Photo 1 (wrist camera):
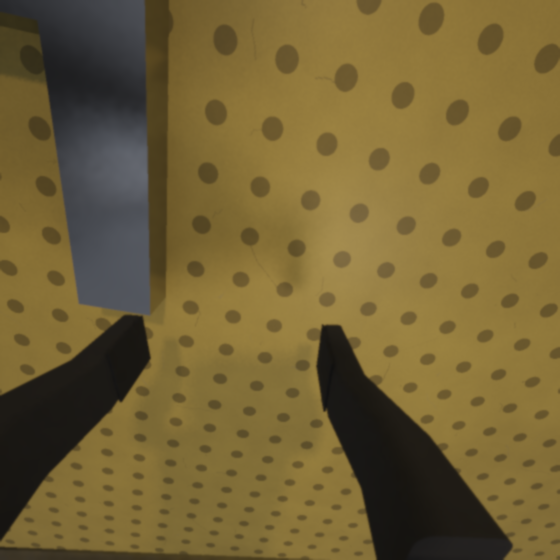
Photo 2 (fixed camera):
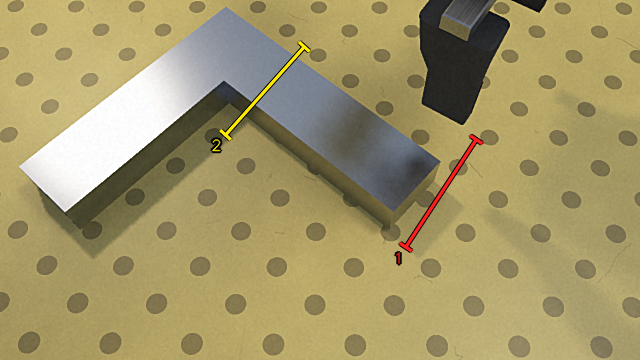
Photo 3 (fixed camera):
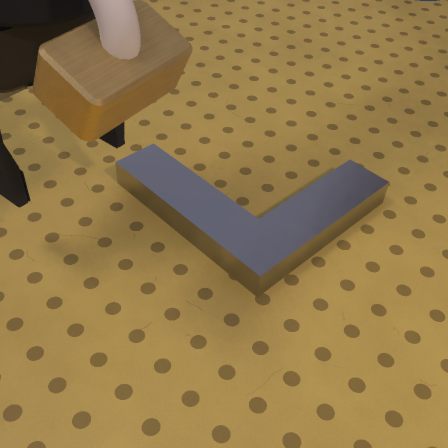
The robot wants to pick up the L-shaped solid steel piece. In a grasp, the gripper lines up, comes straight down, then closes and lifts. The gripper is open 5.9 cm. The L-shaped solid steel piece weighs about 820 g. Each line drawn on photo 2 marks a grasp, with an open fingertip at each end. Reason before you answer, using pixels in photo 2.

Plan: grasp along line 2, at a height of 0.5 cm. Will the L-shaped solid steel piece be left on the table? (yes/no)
Open fingertips: (225, 134) and (304, 46)
Way in: clear.
The fingers overlap it by 1.2 cm from their tips.
Width at the pads: 3.2 cm
Once gripped, the pads press on it about 5° from head-on.
Weight: about 820 g
Center of mass: (233, 119), 2.3 cm horizontally from the middle of where it's gripped
The pads can hold that.
Answer: no
